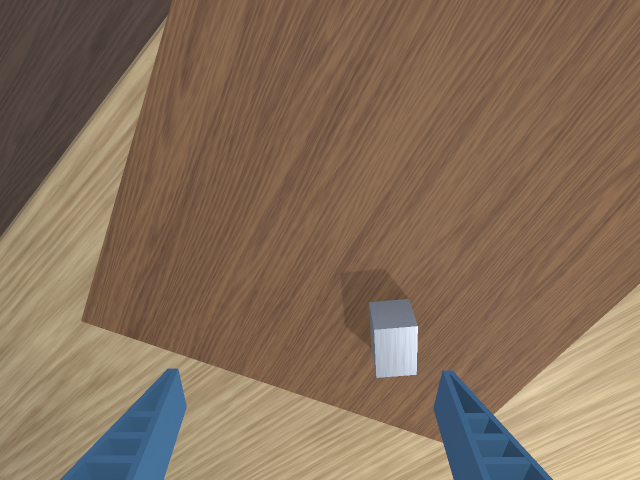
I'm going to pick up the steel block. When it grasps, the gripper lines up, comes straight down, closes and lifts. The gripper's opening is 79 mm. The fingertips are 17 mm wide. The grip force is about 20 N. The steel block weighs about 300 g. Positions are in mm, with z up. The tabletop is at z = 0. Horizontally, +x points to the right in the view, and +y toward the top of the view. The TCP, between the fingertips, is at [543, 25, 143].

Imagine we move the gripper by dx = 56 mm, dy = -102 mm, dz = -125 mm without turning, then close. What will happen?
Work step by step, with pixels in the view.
Open fingertips: [338, 341] and [448, 342]
Their height above the table: 18 mm
Way in: clear.
The fingers overlap it by 11 mm from their tips.
Width at the pads: 30 mm
Once gripped, the pads press on it head-on.
Weight: about 300 g
Center of mass: [392, 338], 0 mm horizontally from the middle of where it's gripped
The pads can hold that.
Answer: It's held firmly, and lifts cleanly.
